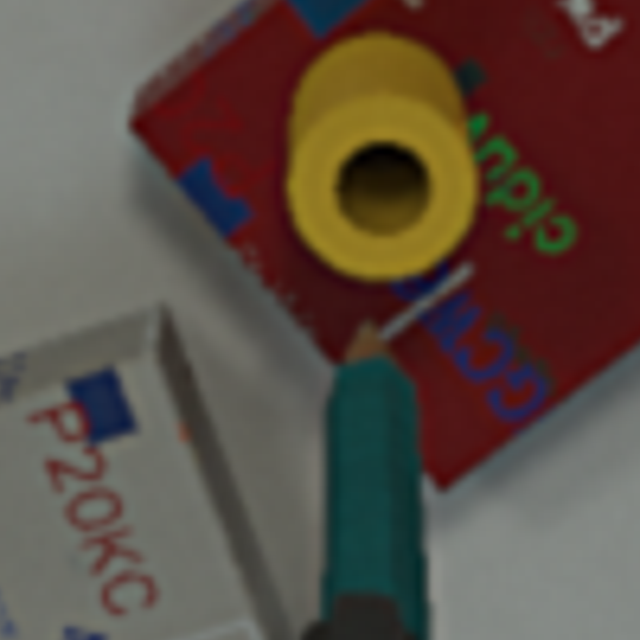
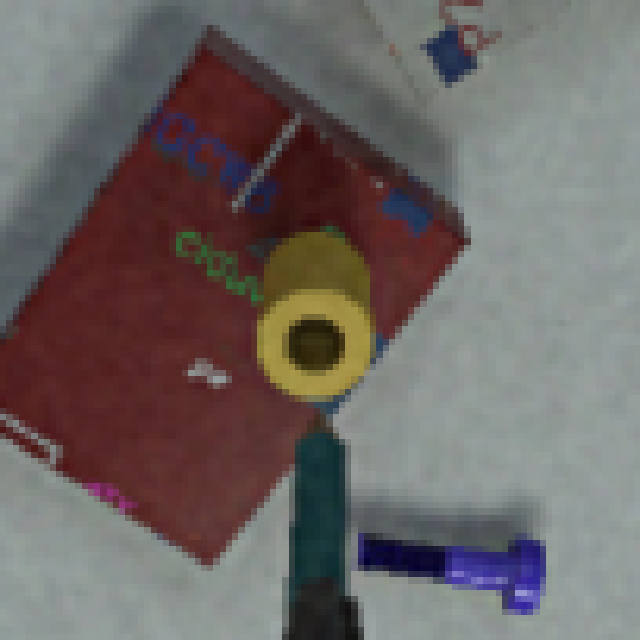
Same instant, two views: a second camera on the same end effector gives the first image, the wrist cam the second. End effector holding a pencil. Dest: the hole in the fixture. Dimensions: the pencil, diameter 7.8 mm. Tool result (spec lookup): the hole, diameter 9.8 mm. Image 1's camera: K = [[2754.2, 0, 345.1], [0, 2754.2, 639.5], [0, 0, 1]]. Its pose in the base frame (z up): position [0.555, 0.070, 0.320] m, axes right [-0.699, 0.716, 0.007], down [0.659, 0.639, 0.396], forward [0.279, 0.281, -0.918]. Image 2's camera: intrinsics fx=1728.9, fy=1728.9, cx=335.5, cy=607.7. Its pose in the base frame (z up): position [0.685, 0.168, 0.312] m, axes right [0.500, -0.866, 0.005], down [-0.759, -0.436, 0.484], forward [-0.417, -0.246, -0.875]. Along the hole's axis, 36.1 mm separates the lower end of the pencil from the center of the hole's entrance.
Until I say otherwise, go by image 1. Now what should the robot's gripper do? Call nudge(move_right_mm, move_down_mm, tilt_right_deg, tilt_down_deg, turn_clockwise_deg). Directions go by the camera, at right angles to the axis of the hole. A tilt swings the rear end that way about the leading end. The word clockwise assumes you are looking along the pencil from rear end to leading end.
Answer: nudge(2.0, -3.2, 0, -3, 0)
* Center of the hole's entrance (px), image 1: [383, 188]
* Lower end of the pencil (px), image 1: [368, 325]
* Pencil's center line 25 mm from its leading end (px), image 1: [371, 430]
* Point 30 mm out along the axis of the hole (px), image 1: [389, 271]
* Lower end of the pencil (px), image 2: [321, 411]
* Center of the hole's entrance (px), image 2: [315, 345]
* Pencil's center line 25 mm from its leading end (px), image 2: [320, 477]
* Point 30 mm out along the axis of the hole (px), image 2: [314, 418]
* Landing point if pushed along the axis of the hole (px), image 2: [321, 323]
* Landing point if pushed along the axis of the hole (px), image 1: [363, 220]
